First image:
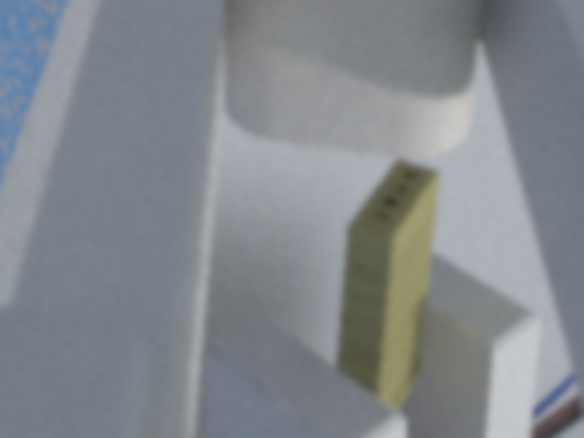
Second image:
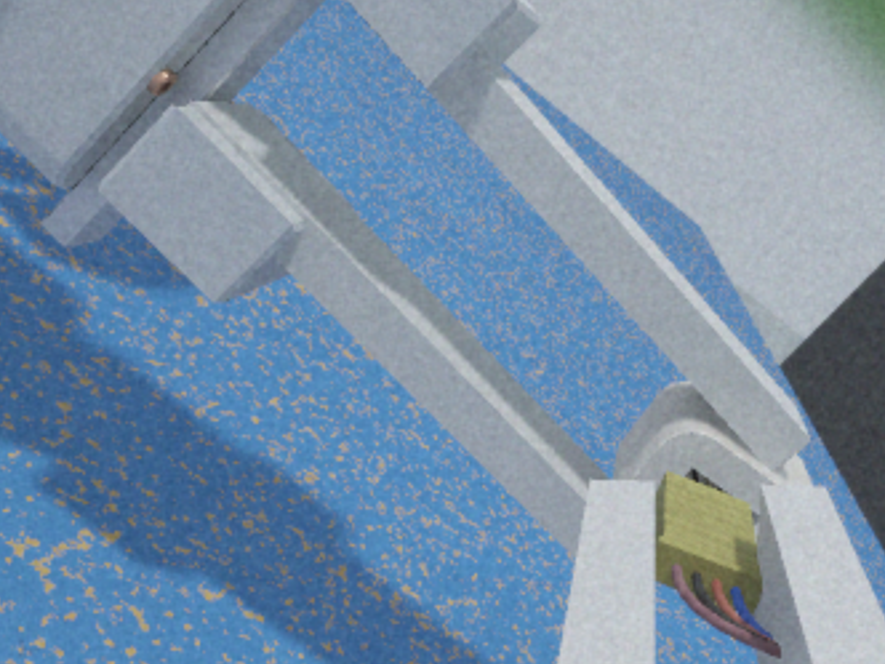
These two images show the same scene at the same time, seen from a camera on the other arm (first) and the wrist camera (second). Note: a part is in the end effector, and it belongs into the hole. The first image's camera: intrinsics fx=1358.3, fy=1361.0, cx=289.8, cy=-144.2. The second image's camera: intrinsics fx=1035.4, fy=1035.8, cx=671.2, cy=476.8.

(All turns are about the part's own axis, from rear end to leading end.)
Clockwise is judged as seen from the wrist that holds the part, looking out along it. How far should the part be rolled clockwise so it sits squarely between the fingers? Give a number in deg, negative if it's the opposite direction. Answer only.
-21

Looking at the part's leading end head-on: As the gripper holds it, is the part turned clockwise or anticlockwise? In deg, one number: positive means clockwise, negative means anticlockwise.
-21
